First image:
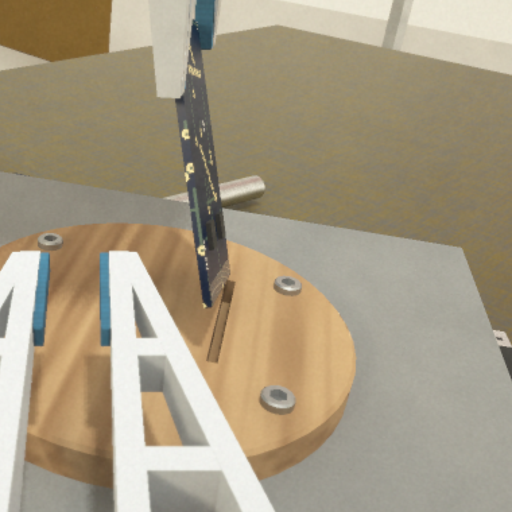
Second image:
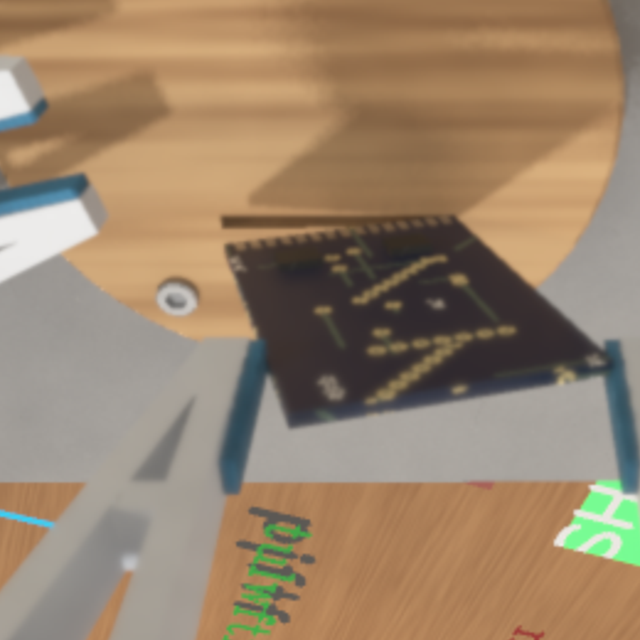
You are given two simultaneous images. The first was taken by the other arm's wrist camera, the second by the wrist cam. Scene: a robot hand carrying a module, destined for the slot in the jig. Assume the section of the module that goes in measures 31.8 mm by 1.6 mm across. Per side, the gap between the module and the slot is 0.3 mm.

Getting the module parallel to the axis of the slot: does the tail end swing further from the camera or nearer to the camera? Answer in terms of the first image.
Nearer

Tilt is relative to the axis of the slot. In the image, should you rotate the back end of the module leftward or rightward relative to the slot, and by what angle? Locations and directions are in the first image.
Rightward, 16°

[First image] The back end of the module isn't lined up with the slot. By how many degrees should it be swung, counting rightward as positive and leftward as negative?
+16°

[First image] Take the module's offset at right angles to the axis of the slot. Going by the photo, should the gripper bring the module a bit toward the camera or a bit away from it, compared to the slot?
A bit toward the camera, 1.4 mm.

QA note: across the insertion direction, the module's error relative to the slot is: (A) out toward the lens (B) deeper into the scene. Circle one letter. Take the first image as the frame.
B
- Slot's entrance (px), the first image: (222, 317)
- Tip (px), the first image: (218, 289)
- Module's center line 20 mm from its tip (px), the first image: (205, 194)
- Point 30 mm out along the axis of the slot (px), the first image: (244, 185)
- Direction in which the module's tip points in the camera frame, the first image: [0.15, 0.98, 0.13]
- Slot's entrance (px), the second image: (335, 221)
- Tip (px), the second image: (341, 233)
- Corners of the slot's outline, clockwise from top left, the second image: (219, 215), (450, 214), (451, 228), (221, 228)
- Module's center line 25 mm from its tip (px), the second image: (382, 290)
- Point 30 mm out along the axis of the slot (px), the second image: (315, 358)
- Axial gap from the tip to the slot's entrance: 5.7 mm
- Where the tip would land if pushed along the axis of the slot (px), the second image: (344, 211)
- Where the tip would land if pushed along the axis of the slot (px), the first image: (214, 312)

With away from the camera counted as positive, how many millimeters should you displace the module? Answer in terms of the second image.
2.0 mm

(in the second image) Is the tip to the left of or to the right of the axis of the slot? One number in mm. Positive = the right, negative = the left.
+1.0

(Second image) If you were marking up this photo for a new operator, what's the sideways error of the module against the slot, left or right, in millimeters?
Right, 1.0 mm
